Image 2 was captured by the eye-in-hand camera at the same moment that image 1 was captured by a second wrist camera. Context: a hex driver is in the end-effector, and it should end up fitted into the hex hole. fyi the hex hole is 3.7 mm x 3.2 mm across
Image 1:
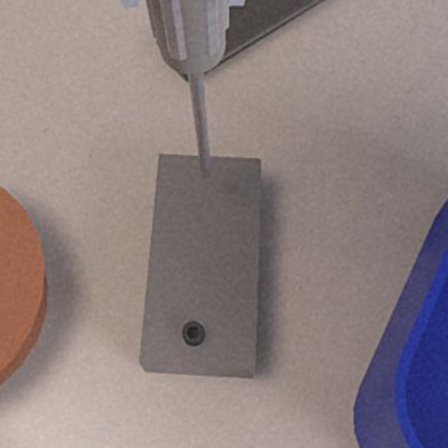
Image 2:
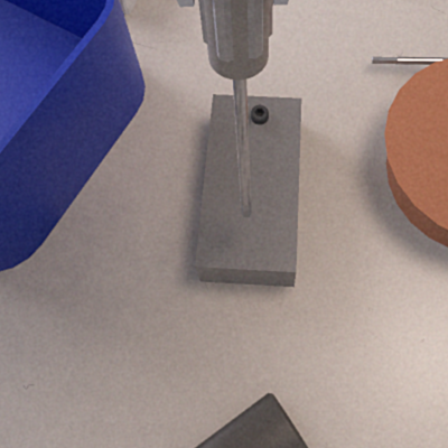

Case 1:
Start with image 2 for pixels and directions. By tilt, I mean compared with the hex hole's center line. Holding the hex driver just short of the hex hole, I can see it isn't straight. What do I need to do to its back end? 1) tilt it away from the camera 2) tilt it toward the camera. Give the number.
2
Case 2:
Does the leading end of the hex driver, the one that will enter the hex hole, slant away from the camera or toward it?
toward
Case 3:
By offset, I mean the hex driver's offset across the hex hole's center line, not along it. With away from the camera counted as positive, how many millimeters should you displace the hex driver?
42 mm
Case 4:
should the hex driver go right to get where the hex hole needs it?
yes
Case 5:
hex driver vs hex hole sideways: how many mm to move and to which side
6 mm, right
